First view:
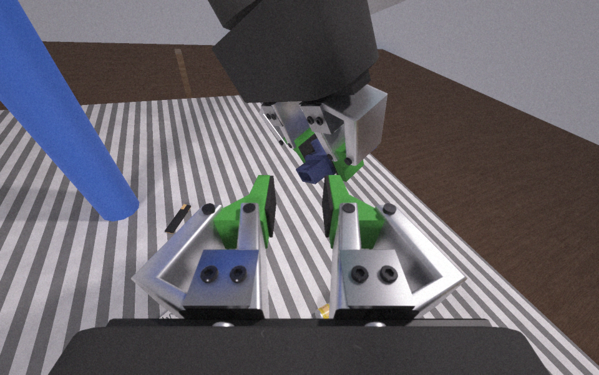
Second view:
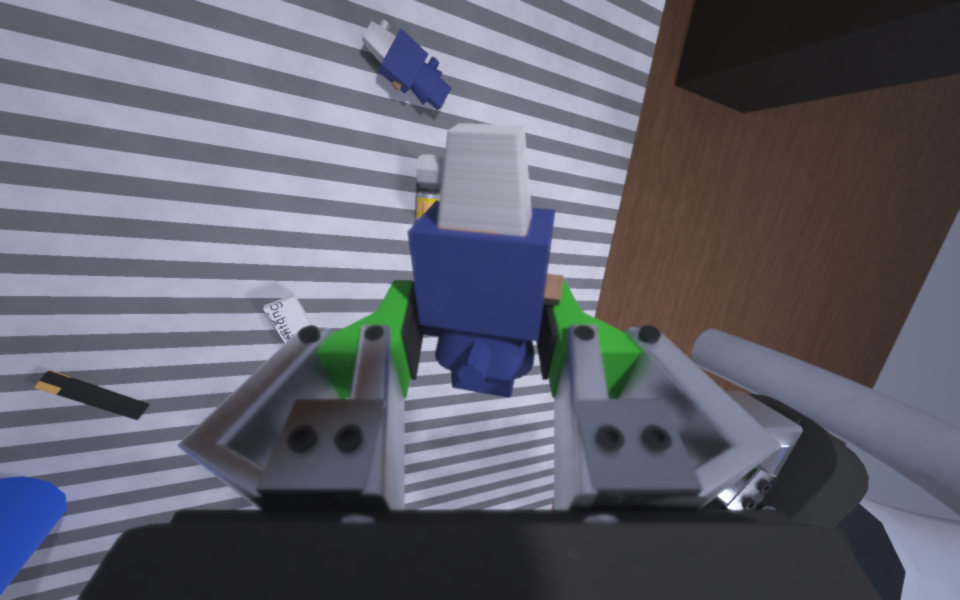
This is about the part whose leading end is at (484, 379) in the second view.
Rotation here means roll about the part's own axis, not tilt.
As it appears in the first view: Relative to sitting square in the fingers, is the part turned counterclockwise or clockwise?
Counterclockwise
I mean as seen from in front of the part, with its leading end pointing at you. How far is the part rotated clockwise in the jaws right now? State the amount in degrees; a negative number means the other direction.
-13
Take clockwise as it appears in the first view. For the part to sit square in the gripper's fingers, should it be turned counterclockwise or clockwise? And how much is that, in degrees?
Clockwise, 13°
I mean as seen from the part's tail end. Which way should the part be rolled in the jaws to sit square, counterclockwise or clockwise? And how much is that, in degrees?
Counterclockwise, 13°
